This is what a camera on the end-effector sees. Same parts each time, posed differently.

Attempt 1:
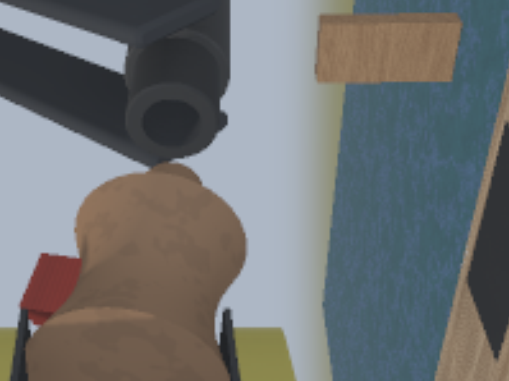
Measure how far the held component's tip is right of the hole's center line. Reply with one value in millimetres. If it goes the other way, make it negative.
+1
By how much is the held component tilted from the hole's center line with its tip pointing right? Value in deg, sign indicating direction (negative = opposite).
+5
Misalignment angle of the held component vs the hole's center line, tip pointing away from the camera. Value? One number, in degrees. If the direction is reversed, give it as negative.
+4
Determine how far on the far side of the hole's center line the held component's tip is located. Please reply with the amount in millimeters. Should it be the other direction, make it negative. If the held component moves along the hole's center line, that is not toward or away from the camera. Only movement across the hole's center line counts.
+1
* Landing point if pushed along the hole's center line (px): x=178, y=129

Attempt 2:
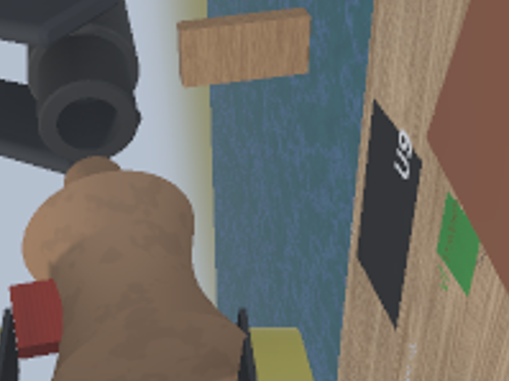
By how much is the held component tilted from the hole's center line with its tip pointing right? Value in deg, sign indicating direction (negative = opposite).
-7
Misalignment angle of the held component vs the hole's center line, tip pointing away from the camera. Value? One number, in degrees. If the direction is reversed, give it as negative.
0
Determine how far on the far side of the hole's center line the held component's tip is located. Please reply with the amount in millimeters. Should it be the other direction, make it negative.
+4
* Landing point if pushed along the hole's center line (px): x=89, y=146

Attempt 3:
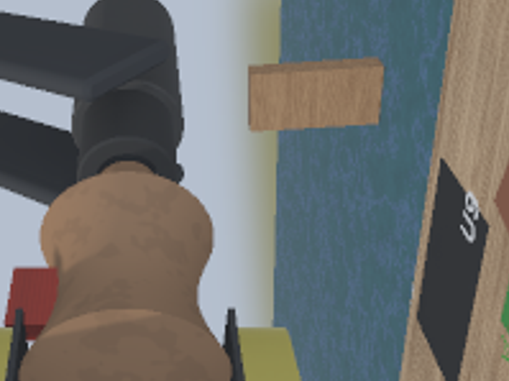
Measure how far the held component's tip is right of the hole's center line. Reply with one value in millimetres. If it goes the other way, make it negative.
0
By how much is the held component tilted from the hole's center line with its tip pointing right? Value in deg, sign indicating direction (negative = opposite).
0
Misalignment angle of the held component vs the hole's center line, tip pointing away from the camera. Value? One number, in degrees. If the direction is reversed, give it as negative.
0
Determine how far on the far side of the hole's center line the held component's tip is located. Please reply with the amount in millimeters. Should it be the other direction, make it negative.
0
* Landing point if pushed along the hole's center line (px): x=127, y=178

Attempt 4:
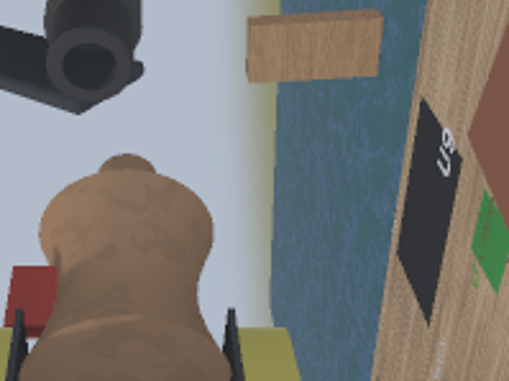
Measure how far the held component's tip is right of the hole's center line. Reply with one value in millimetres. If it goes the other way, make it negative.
+6
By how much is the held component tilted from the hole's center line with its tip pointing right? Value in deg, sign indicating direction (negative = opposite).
0
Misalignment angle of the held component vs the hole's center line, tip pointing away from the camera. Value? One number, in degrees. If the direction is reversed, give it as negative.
+1
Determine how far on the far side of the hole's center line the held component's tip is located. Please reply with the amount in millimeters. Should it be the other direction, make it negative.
+1
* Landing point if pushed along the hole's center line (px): x=127, y=73

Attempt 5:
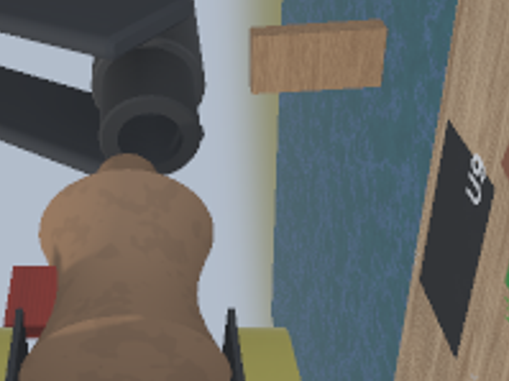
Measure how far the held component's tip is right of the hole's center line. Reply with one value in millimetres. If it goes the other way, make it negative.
-3
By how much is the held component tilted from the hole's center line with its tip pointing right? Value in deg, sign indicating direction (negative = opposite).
0
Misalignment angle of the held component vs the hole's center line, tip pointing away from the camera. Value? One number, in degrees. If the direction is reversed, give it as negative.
0
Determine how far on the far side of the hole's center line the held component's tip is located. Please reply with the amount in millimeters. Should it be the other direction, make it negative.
+3
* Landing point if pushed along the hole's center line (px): x=127, y=159

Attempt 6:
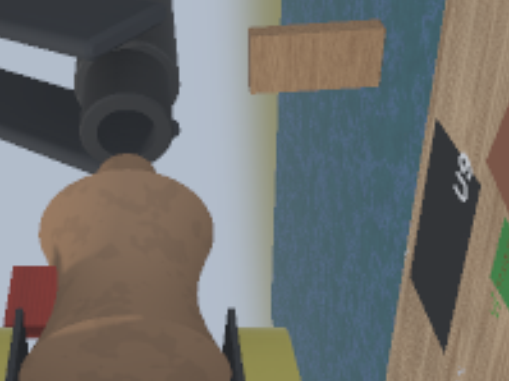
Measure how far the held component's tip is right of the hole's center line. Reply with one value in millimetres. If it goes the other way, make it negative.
0
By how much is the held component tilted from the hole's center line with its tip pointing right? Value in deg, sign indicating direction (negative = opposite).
0
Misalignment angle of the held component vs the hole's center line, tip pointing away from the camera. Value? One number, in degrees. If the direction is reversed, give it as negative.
0
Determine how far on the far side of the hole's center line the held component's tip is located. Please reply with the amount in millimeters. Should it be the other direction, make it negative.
-1
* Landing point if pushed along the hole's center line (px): x=127, y=125

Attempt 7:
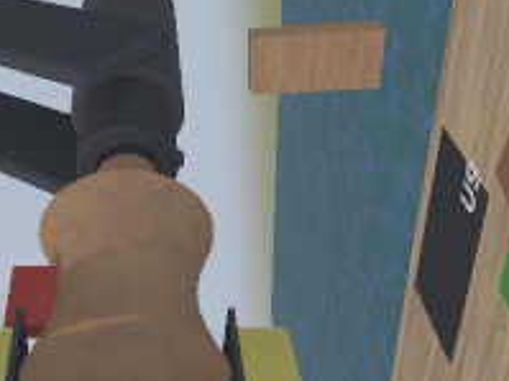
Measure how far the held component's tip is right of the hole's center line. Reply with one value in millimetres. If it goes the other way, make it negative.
0
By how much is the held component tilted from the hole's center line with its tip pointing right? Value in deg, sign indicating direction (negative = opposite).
0
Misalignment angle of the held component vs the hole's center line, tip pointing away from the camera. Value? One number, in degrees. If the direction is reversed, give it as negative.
0
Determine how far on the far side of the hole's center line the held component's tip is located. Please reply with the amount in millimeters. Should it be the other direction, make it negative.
0
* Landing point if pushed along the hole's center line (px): x=127, y=169
